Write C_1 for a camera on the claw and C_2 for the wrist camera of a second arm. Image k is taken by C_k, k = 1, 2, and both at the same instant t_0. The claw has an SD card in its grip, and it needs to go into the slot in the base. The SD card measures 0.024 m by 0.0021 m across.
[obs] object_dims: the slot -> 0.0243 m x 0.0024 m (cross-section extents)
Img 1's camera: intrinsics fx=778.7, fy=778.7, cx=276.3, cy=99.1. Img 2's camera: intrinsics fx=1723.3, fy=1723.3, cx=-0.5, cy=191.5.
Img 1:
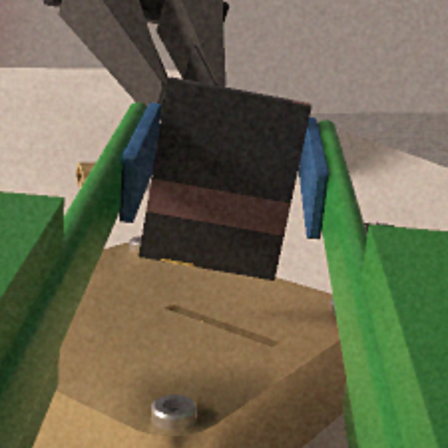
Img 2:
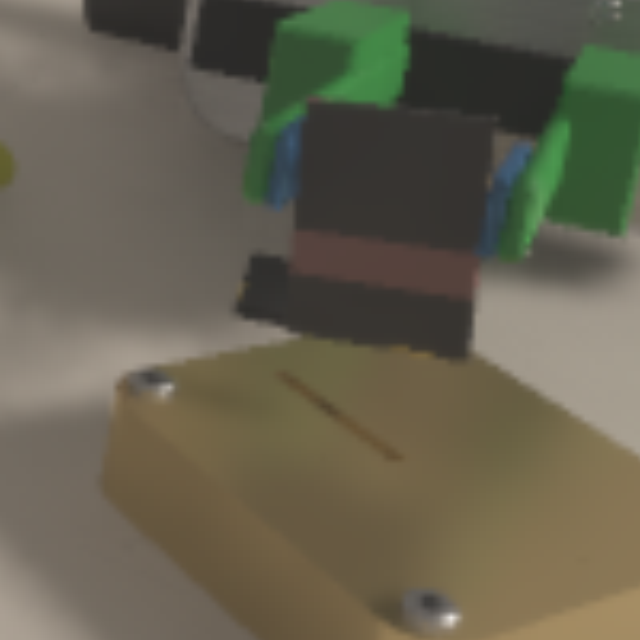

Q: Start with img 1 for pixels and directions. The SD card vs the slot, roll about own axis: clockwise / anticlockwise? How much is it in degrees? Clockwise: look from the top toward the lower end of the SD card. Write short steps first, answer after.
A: Across its lower end, its midline runs from [138, 255] to [274, 278]
Matched to the slot, that would run from [156, 241] to [262, 295]
So it's rolled about 35° anticlockwise
Final answer: Anticlockwise, 35 deg

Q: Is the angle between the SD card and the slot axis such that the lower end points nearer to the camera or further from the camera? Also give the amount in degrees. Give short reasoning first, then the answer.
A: If it were straight, the SD card would be seen about 70° from end-on
It's seen about 65° from end-on
Its top leans 70 - 65 = 5° nearer to the camera, so its lower end points further from the camera
Final answer: Further, 5 deg

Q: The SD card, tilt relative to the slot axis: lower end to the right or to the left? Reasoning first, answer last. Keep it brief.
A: Lower end at [207, 267]
30 mm back along its center line: [238, 102]
If it were straight, that would be at [215, 96]
The difference has a component of 23.0 px to the right
At about 5.97 px/mm, that's 23.0 / 5.97 = 3.9 mm
Its top leans asin(3.9 / 30) = 7° that way, so its lower end points to the left
Final answer: Left

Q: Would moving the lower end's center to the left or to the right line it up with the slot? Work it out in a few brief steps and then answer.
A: Lower end at [207, 267], slot at [220, 324]
Gap along the axis ≈ 10.9 mm
Pushed straight in, it lands at [204, 326]
Its miss has a component of 15.8 px to the left
Scale that way ≈ 5.66 px/mm
Offset = 15.8 / 5.66 = 2.8 mm
Final answer: Right

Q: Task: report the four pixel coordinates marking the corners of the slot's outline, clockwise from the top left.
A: [164, 308], [172, 304], [280, 342], [272, 347]

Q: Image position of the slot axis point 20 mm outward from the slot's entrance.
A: [225, 215]

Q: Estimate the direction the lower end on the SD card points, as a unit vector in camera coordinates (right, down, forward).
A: [-0.19, 0.96, 0.21]

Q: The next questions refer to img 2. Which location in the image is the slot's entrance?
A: [336, 414]

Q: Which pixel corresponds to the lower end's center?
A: [375, 346]

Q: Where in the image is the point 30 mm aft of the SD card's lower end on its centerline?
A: [398, 123]

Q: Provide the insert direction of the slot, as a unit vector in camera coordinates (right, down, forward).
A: [-0.12, 0.92, 0.38]

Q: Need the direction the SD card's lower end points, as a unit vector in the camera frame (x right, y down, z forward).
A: [-0.04, 0.97, 0.26]

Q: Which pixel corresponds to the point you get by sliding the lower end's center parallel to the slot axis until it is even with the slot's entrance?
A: [358, 417]

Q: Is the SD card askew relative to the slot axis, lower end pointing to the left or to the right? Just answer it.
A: Right

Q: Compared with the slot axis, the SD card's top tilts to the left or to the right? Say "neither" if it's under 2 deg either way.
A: Left
